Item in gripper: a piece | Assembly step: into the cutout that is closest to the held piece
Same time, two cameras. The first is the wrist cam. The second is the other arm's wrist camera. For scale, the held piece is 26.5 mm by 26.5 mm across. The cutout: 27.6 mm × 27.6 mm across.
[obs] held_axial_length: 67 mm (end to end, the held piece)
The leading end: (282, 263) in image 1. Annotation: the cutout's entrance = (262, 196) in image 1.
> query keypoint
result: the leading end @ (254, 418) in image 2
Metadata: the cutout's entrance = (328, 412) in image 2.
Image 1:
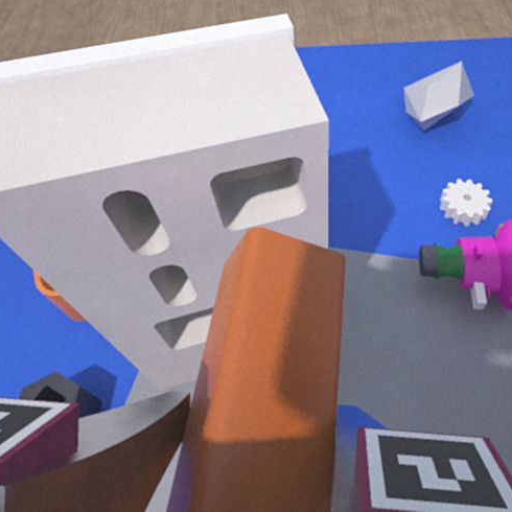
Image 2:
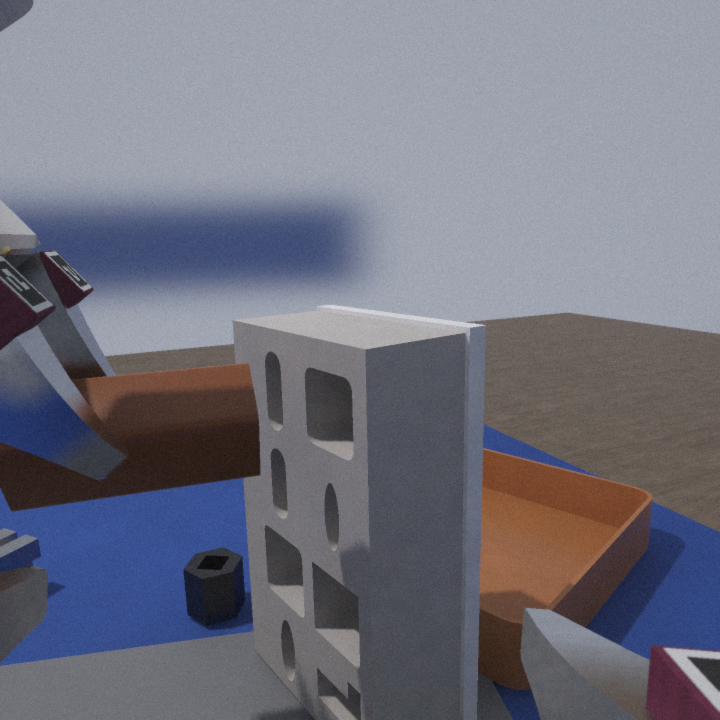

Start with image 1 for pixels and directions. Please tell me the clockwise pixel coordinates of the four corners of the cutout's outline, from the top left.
(207, 176), (304, 154), (307, 212), (225, 233)
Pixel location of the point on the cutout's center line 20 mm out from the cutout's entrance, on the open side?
(278, 249)
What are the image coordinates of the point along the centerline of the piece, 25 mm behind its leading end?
(268, 357)
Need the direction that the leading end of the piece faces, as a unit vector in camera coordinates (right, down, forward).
[0.08, -0.82, 0.57]
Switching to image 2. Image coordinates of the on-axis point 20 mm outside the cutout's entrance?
(275, 425)
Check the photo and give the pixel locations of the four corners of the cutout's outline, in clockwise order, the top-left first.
(304, 365), (351, 379), (353, 463), (307, 441)
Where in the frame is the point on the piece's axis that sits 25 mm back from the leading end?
(168, 429)
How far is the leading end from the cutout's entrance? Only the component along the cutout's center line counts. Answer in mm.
27 mm
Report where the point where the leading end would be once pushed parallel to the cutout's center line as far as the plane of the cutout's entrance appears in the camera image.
(327, 402)
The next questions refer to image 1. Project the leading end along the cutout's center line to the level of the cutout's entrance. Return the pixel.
(260, 188)
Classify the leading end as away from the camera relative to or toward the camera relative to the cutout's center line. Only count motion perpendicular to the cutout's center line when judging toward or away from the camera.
Toward
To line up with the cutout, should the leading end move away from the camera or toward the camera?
Away
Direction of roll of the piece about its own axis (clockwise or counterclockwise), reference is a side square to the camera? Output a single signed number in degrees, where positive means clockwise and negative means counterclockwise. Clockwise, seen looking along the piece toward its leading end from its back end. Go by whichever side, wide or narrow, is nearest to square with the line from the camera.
18
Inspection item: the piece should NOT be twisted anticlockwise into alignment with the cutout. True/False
False
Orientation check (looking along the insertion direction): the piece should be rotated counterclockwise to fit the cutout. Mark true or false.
True
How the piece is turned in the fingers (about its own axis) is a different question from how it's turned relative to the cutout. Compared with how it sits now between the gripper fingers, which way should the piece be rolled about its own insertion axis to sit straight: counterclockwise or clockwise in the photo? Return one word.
counterclockwise
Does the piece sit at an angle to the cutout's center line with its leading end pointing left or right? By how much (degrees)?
22 deg right
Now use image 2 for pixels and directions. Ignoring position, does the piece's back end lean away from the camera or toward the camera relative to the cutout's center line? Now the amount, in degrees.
21 deg away
